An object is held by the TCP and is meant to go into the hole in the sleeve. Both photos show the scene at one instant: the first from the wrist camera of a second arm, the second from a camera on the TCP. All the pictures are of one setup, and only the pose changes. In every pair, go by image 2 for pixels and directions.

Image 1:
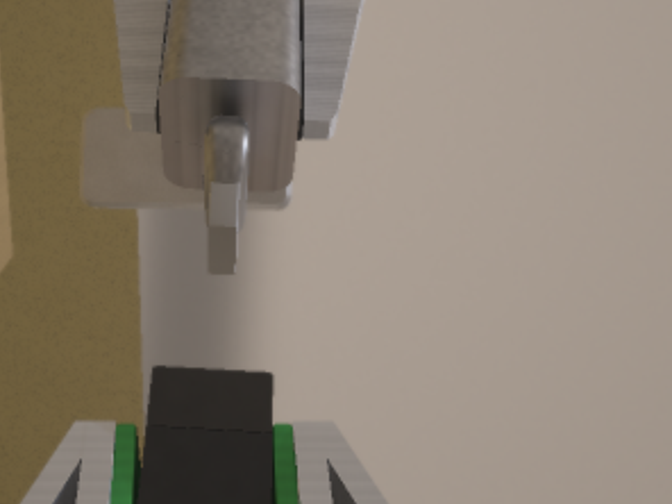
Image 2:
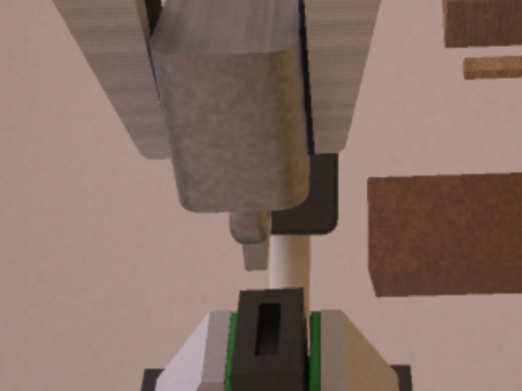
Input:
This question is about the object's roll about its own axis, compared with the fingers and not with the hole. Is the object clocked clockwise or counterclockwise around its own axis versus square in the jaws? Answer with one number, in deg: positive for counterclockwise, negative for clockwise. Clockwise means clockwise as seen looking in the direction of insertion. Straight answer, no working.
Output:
0
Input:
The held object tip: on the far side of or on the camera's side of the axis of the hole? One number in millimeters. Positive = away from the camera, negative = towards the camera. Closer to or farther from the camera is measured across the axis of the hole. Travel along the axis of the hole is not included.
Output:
0.0
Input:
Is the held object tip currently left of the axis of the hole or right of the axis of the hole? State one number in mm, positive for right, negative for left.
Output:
0.0
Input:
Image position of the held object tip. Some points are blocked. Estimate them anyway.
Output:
(258, 246)
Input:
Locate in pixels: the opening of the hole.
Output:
(268, 328)
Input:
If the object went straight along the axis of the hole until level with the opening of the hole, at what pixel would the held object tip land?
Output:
(268, 328)
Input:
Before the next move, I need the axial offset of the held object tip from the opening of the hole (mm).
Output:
20.1

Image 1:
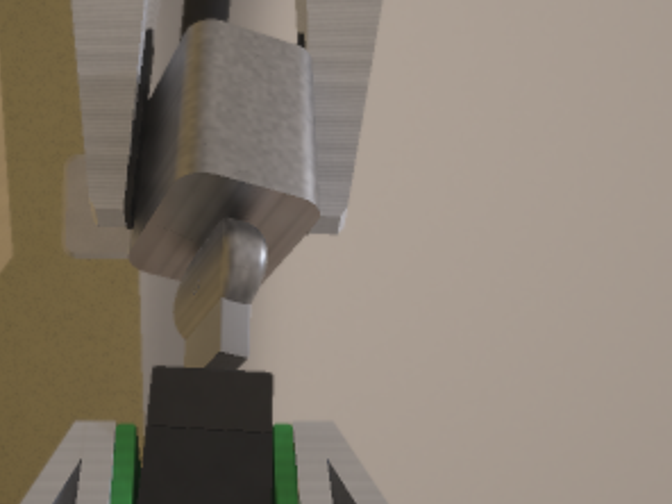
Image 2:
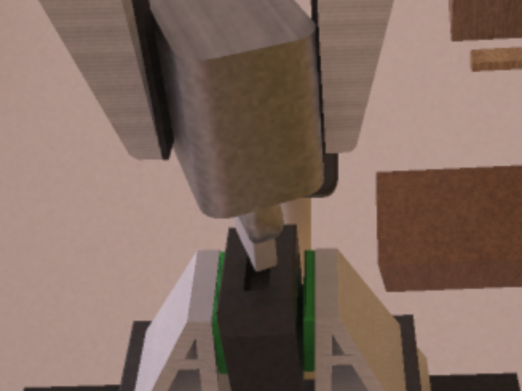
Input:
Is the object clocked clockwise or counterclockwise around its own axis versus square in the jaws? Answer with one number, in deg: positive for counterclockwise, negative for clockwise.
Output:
22
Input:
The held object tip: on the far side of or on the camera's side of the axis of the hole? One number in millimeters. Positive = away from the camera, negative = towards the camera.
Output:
0.1
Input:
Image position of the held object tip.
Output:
(256, 247)
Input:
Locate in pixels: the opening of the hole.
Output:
(258, 263)
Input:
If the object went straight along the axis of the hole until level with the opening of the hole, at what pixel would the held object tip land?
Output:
(258, 263)
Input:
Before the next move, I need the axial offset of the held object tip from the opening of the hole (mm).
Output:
3.8

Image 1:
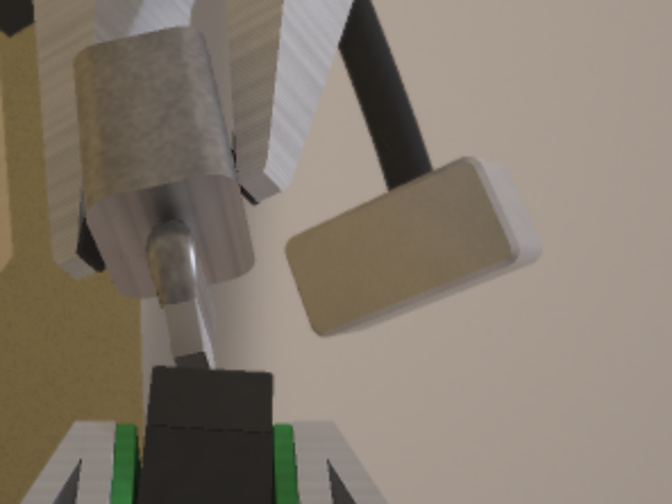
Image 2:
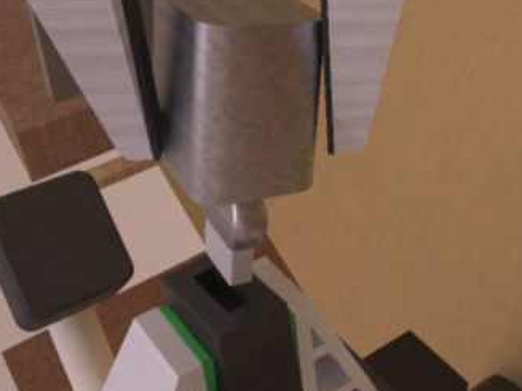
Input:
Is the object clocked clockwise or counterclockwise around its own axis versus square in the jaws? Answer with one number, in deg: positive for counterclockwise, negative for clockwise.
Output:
28
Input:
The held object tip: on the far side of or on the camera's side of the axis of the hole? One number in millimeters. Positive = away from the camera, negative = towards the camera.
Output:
0.8
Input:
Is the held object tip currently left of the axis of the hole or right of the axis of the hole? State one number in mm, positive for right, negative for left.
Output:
1.8
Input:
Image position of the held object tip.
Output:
(227, 265)
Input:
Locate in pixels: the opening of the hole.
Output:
(221, 288)
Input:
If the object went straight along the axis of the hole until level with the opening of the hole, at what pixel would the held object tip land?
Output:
(231, 282)
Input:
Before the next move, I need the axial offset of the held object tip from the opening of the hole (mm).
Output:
3.5

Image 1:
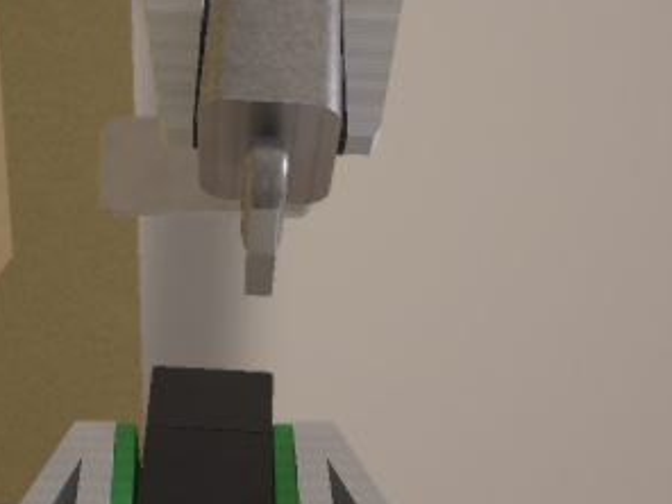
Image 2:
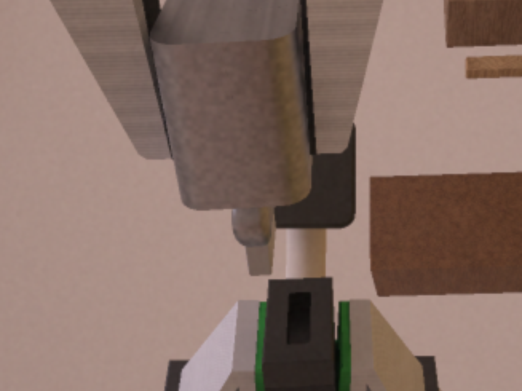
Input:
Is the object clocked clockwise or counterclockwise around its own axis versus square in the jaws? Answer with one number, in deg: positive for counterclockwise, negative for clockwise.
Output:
0
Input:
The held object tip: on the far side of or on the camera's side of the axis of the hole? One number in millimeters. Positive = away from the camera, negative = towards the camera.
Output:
-1.5
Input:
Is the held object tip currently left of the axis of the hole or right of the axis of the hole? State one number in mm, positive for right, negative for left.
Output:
-5.0
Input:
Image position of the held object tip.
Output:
(263, 253)
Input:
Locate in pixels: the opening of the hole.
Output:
(299, 317)
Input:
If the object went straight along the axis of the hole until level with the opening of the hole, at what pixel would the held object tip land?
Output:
(271, 327)
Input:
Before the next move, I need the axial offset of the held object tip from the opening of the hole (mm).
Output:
18.1

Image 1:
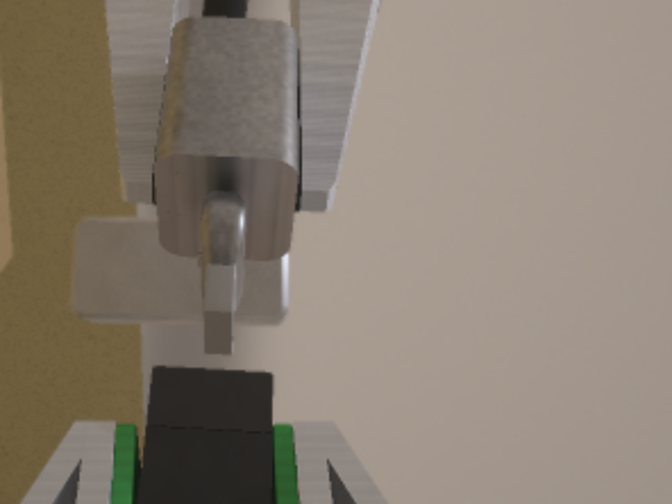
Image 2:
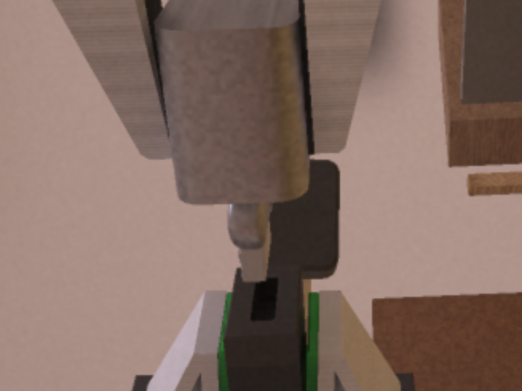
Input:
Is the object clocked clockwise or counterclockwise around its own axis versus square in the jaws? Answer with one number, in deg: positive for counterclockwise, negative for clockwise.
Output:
0
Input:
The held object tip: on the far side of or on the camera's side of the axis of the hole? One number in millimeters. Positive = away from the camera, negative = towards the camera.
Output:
-5.4
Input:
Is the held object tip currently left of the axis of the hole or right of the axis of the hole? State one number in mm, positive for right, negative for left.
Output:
-0.7
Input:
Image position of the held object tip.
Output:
(257, 261)
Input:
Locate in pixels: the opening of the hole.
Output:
(264, 298)
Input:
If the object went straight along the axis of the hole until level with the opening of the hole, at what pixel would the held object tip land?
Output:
(262, 318)
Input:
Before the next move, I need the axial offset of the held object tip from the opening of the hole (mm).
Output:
11.7
